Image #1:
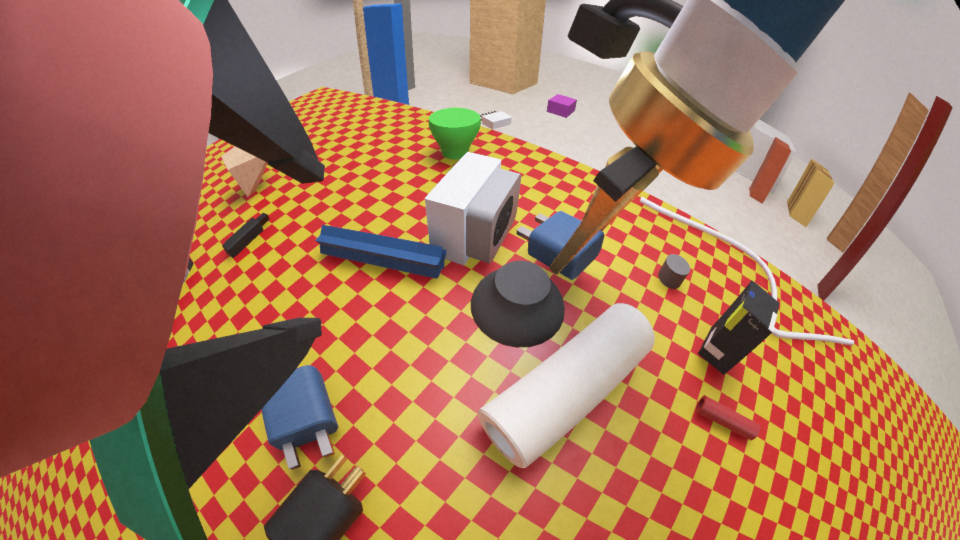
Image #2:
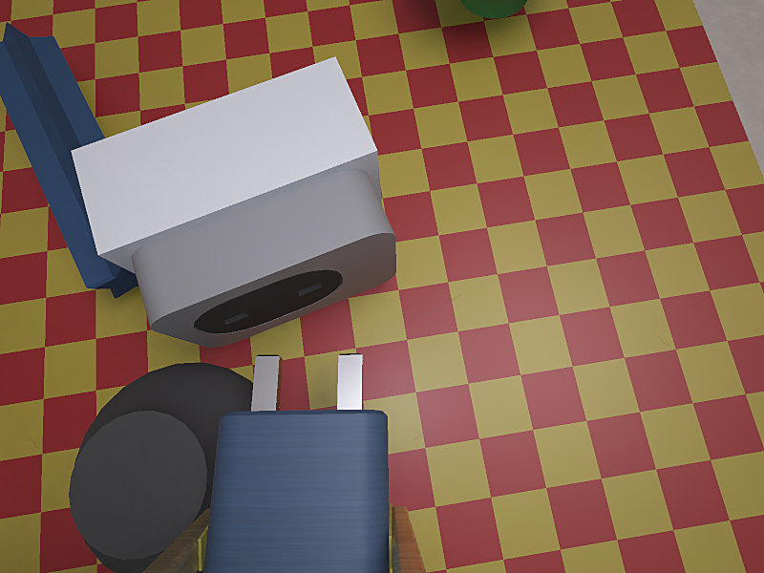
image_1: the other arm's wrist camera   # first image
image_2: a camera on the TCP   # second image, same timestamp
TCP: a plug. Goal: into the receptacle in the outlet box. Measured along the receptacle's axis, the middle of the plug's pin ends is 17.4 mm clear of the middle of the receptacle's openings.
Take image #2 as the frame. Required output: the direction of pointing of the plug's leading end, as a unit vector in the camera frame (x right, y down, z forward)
[-0.01, -0.94, 0.35]

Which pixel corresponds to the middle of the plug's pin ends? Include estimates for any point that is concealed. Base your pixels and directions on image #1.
x=528, y=223

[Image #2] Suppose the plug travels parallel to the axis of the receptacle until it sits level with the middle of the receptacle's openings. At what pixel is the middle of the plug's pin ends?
x=289, y=297

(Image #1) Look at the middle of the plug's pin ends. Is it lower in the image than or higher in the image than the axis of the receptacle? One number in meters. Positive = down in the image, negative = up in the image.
-0.0035

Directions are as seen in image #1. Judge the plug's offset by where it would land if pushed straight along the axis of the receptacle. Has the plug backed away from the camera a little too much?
Yes

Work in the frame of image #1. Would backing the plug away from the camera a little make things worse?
Yes

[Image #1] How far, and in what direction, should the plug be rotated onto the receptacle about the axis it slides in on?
2 degrees counterclockwise

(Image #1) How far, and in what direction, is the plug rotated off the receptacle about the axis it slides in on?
2 degrees clockwise

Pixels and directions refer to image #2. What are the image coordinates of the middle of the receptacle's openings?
x=272, y=304

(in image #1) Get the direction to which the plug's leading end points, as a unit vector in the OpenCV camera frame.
[-0.71, -0.49, 0.51]

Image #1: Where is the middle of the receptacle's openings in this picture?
x=503, y=220

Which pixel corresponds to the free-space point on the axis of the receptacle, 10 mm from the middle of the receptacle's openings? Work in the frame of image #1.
x=516, y=224

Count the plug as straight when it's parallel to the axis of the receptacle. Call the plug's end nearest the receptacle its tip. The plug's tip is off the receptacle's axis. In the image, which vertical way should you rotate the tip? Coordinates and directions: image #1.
Down

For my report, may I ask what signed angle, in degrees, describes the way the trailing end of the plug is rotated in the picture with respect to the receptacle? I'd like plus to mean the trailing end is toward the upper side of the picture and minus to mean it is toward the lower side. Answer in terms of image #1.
-9°

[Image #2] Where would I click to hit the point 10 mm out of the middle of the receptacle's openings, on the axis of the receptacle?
x=284, y=337

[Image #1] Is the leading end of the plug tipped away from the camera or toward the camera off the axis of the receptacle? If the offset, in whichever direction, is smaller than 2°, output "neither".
Away

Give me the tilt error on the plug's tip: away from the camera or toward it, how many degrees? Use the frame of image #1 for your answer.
Away from the camera, 20°

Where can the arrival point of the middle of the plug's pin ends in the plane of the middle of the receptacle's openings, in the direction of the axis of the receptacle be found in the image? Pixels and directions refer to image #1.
x=506, y=216

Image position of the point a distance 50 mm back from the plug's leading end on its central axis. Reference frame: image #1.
x=585, y=254

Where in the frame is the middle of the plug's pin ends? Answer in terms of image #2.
x=310, y=355

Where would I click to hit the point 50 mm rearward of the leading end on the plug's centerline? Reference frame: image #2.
x=300, y=568
